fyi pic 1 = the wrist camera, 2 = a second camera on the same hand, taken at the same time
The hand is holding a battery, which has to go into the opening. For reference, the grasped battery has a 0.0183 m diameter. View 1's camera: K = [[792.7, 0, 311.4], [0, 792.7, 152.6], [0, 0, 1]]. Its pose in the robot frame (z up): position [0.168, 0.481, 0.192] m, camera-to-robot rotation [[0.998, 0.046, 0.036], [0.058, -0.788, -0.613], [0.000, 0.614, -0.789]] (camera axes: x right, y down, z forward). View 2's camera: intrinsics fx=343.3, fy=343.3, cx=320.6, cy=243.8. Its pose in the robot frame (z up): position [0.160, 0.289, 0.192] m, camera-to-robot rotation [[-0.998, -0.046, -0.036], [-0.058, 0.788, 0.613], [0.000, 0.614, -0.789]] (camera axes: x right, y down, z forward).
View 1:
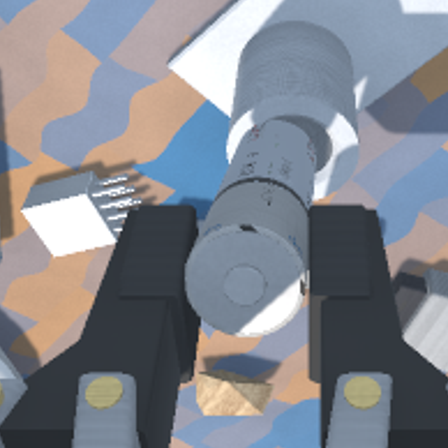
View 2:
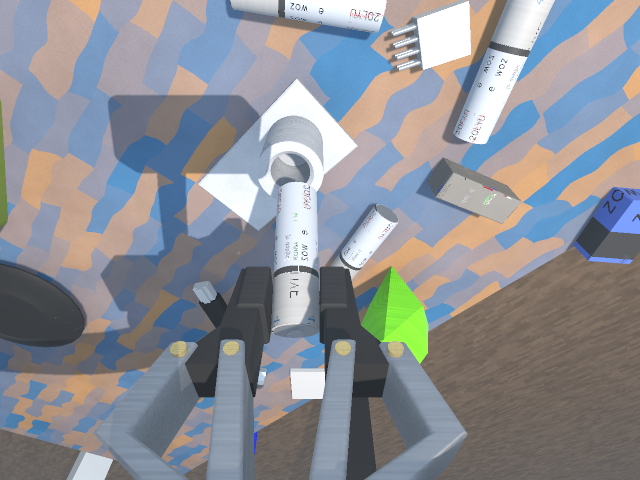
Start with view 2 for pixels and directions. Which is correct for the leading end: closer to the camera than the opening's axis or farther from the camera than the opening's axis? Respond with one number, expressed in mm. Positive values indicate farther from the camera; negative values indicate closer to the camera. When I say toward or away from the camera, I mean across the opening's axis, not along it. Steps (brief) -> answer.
View 2: leading end at (297, 194), opening at (290, 173)
View 1: leading end at (275, 158), opening at (293, 153)
Let g be the gap along the axis, d the offset away from view 2's camera, and s the offset to the right in view 2
s ≈ 4.5 mm
In view 2 it looks 8.6 mm out along the axis: 0.45 g + 0.89 d - 0.03 s = 8.6
In view 1 it looks 1.4 mm out along the axis: 0.61 g - 0.78 d - 0.1 s = 1.4
Solving: g = 9.5 mm, d = 5.0 mm
Answer: 5.0
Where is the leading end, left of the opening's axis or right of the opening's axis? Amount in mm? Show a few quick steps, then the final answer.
Leading end at (297, 194), opening at (290, 173)
Gap along the axis ≈ 9.4 mm
Pushed straight in, it lands at (298, 184)
Its miss has a component of 9.4 px right
Scale that way ≈ 2.08 px/mm
Offset = 9.4 / 2.08 = 4.5 mm
Answer: Right, 4.5 mm
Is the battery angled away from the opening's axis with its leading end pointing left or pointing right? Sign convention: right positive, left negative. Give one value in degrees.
-5
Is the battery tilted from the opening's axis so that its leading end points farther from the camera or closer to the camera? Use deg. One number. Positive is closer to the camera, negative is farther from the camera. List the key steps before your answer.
Leading end at (297, 194)
50 mm back along its center line: (296, 294)
If it were straight, that would be at (289, 264)
The difference has a component of 35.1 px farther from the camera
At about 1.94 px/mm, that's 35.1 / 1.94 = 18.1 mm
Its back end leans asin(18.1 / 50) = 21° that way, so its leading end points closer to the camera
Answer: 21
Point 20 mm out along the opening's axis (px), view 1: (291, 208)
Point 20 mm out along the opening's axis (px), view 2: (286, 194)
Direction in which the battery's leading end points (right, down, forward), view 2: [-0.03, -0.86, 0.50]
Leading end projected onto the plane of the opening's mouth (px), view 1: (277, 134)
